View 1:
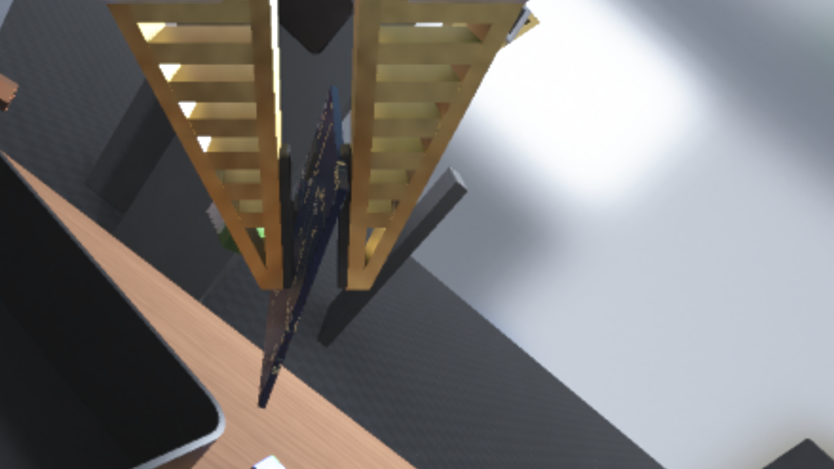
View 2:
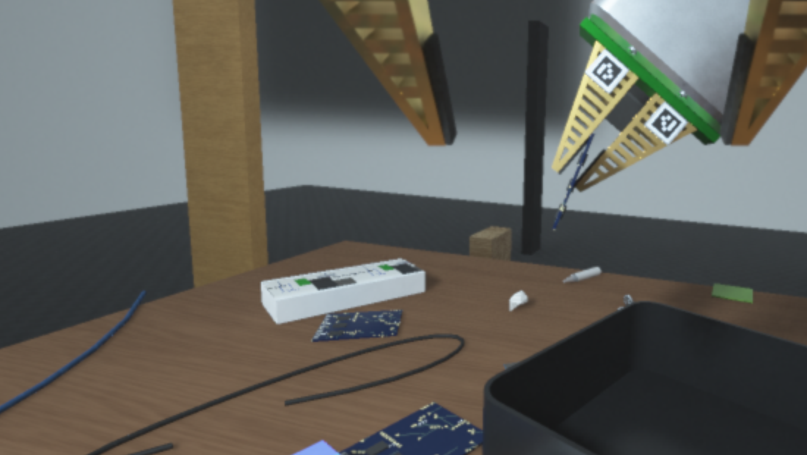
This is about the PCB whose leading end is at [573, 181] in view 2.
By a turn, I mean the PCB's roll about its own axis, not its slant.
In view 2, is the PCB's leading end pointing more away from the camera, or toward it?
toward
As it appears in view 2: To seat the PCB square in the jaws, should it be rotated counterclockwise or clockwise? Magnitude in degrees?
clockwise, 18.3°
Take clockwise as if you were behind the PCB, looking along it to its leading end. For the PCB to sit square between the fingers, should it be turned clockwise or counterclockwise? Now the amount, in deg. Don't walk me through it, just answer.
counterclockwise, 18.3°
